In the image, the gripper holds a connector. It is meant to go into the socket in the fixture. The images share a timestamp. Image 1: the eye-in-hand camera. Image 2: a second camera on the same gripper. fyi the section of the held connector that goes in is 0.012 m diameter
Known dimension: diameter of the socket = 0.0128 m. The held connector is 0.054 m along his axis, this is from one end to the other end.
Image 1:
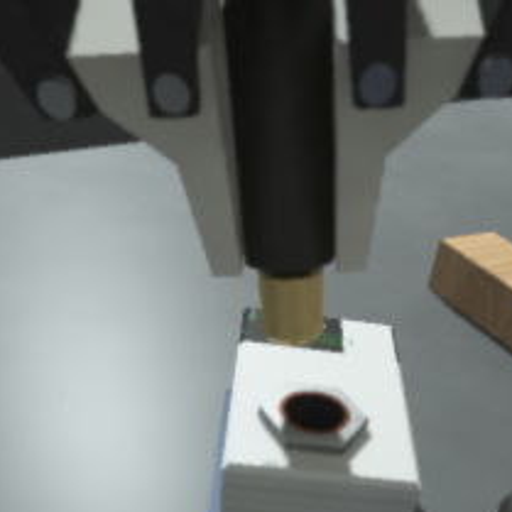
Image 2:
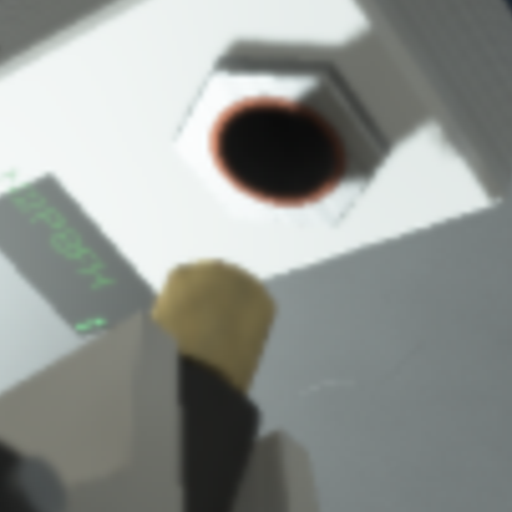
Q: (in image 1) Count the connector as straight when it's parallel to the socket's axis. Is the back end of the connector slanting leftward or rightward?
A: It slants leftward.
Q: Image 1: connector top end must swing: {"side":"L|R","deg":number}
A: {"side":"R","deg":10}
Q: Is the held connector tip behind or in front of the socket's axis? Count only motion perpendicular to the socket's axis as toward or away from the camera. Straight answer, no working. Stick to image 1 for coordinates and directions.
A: Behind
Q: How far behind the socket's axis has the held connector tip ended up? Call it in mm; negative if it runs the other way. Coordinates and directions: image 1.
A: 6.5
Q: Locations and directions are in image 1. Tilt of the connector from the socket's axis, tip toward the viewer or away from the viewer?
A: Toward
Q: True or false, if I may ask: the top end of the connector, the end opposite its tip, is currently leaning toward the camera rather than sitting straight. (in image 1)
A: False
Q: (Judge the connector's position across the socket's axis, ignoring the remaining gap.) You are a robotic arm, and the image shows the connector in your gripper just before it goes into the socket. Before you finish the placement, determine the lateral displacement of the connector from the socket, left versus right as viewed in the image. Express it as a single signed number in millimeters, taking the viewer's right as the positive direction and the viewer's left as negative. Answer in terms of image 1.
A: -6.3 mm
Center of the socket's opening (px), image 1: (314,411)
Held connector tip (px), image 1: (293,339)
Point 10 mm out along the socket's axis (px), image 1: (322,367)
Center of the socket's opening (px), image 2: (275,153)
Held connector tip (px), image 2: (226,281)
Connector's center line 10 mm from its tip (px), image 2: (195,362)
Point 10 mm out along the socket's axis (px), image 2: (250,215)
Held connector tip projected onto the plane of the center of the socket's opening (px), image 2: (253,211)
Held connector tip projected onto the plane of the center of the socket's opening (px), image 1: (287,388)
